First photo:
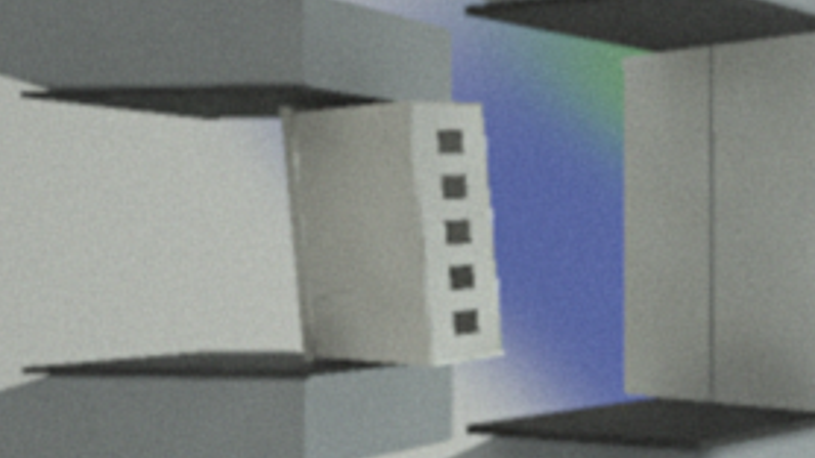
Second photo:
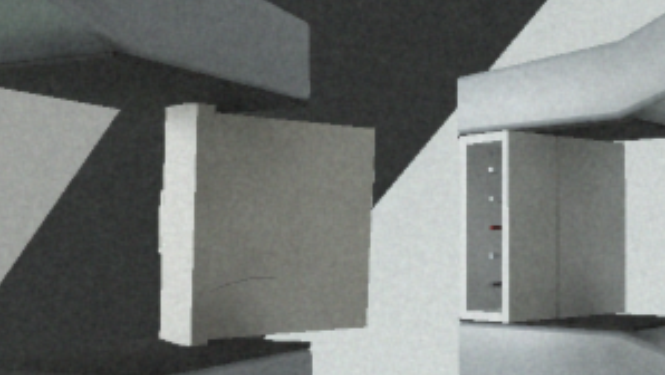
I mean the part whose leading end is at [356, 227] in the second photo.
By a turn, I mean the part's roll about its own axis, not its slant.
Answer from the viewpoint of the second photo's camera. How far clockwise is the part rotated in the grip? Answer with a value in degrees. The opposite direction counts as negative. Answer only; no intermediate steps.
4.7

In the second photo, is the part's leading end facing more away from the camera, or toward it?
Away

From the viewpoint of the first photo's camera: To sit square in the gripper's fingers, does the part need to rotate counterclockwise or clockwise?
Clockwise
